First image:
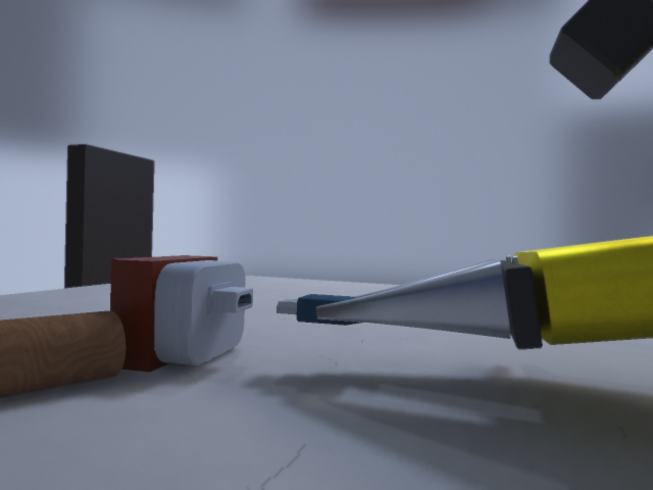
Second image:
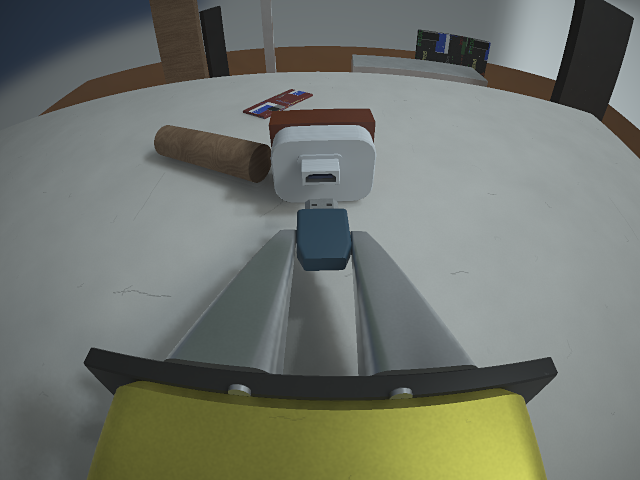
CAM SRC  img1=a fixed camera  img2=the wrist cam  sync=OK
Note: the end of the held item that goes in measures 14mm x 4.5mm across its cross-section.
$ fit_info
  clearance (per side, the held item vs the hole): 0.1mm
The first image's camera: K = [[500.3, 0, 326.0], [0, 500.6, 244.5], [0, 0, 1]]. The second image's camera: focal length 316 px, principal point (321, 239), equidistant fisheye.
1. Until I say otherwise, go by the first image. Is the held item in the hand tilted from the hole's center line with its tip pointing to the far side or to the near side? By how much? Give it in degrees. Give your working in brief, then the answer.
Tip at (282, 305)
10 mm back along its center line: (305, 307)
If it were straight, that would be at (305, 307)
The difference has a component of 0.0 px to the far side
At about 0.68 px/mm, that's 0.0 / 0.68 = 0.0 mm
Its tail end leans asin(0.0 / 10) = 0° that way
=> 0°

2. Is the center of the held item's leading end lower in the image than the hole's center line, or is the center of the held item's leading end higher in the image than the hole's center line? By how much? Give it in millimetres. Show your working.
Tip at (282, 305), hole at (245, 300)
Gap along the axis ≈ 16.2 mm
Pushed straight in, it lands at (244, 303)
Its miss has a component of 3.1 px toward the bottom of the picture
Scale that way ≈ 2.45 px/mm
Offset = 3.1 / 2.45 = 1.3 mm
=> Lower, 1.3 mm
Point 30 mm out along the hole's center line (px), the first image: (315, 304)
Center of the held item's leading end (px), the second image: (321, 202)
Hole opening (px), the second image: (320, 178)
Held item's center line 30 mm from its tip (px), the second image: (324, 256)
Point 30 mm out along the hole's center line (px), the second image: (323, 222)
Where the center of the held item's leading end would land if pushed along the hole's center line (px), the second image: (320, 180)
